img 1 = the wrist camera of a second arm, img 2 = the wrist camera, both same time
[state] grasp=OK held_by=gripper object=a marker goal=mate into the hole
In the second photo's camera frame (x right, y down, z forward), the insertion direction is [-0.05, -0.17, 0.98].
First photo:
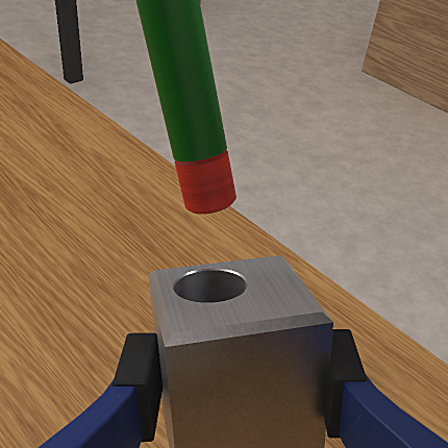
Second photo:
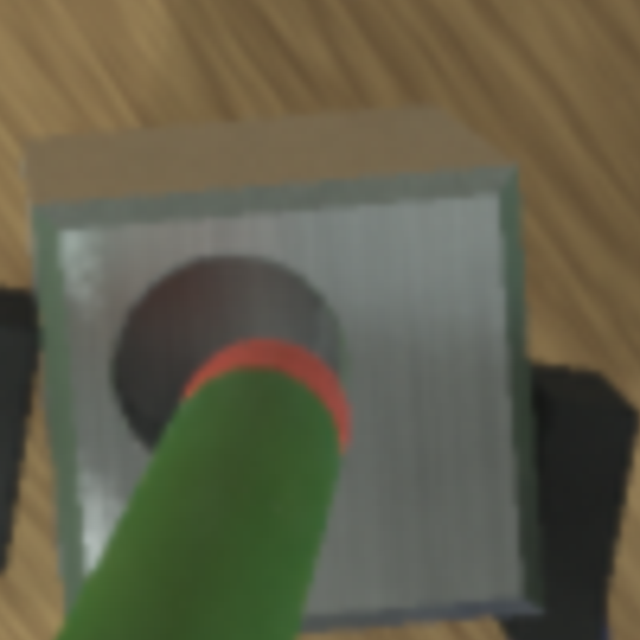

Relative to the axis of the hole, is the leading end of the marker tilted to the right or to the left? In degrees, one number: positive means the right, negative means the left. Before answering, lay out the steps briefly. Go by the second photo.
Leading end at (266, 420)
50 mm back along its center line: (212, 560)
If it were straight, that would be at (332, 561)
The difference has a component of 119.2 px to the left
At about 15.13 px/mm, that's 119.2 / 15.13 = 7.9 mm
Its back end leans asin(7.9 / 50) = 9° that way, so its leading end points to the right
Answer: 9

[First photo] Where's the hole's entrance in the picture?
(210, 284)

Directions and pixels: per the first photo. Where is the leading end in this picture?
(211, 205)

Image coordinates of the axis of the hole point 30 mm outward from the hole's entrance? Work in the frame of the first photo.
(205, 178)

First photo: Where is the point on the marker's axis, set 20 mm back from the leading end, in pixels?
(194, 127)

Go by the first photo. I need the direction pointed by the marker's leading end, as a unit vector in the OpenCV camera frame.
[0.17, 0.85, 0.50]

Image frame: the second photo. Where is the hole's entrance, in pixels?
(229, 371)

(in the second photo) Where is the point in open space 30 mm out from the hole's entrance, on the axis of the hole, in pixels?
(258, 437)

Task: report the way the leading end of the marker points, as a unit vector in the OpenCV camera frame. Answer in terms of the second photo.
[0.11, -0.17, 0.98]

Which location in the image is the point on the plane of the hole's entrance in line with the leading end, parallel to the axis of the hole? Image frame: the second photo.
(243, 371)

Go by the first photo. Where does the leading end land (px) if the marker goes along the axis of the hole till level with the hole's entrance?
(215, 284)
